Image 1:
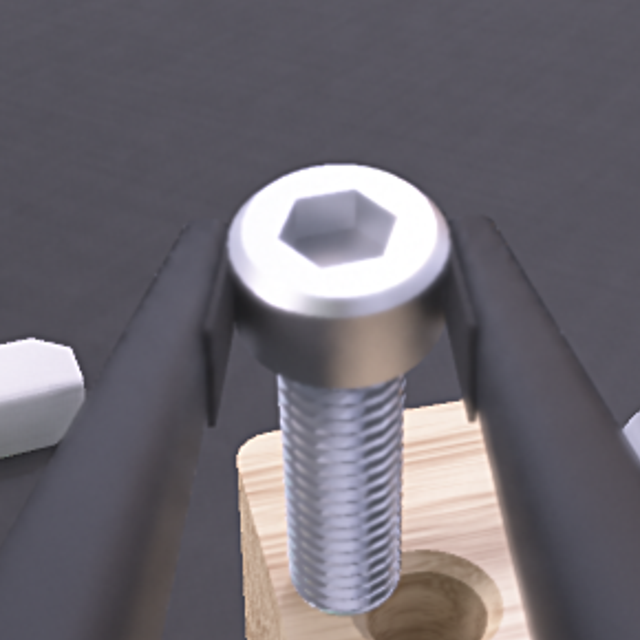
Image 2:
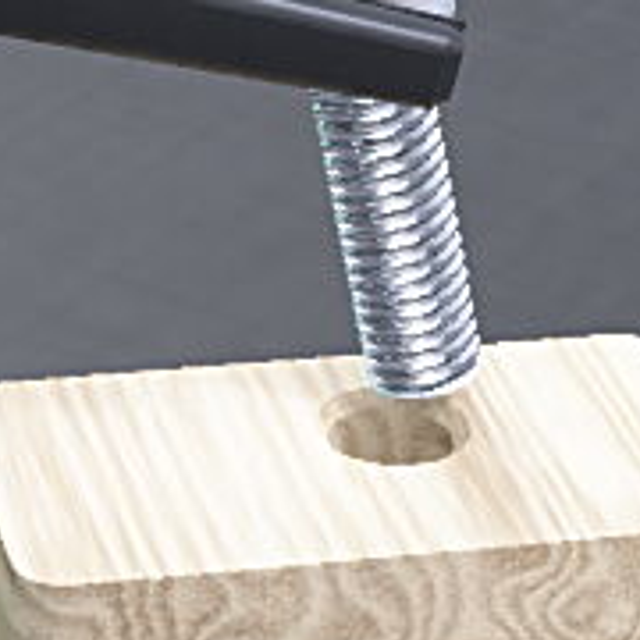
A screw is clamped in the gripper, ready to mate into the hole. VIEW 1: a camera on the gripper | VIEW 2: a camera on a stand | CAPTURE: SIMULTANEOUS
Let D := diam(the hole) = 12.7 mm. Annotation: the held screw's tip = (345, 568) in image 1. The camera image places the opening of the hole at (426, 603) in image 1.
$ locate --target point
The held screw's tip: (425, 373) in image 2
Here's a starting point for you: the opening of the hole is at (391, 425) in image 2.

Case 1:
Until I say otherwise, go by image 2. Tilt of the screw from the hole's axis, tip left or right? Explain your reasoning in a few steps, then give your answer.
Tip at (425, 373)
20 mm back along its center line: (391, 195)
If it were straight, that would be at (441, 191)
The difference has a component of 49.5 px left
At about 10.23 px/mm, that's 49.5 / 10.23 = 4.8 mm
Its rear end leans asin(4.8 / 20) = 14° that way, so its tip points right
Final answer: right

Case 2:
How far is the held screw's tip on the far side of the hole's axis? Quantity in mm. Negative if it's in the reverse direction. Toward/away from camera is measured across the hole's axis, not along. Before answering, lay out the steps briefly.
Image 2: tip at (425, 373), hole at (391, 425)
Image 1: tip at (345, 568), hole at (426, 603)
Let g be the gap along the axis, d the offset away from image 2's camera, and s the offset to the right in image 2
s ≈ 3.0 mm
In image 2 it looks 5.4 mm out along the axis: 0.87 g + 0.49 d = 5.4
In image 1 it looks -8.5 mm across the axis (right is positive): -1.0 d = -8.5
Solving: g = 1.4 mm, d = 8.5 mm
Final answer: 8.5

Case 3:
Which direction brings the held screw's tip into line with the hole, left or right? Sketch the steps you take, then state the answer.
Tip at (425, 373), hole at (391, 425)
Gap along the axis ≈ 1.5 mm
Pushed straight in, it lands at (424, 386)
Its miss has a component of 29.7 px right
Scale that way ≈ 9.95 px/mm
Offset = 29.7 / 9.95 = 3.0 mm
Final answer: left
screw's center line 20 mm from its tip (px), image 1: (342, 443)
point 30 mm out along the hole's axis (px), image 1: (428, 353)
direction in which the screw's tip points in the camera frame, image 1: [0.02, 0.81, 0.58]
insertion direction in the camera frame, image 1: [0.02, 0.93, 0.36]
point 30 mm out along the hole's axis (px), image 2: (414, 146)
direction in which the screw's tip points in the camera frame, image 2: [0.21, 0.77, 0.61]
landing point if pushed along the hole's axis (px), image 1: (345, 579)

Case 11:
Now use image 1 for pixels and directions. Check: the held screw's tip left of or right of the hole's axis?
left

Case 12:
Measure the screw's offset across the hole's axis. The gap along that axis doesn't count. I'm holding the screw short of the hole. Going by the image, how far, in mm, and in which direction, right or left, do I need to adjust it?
8.4 mm, right
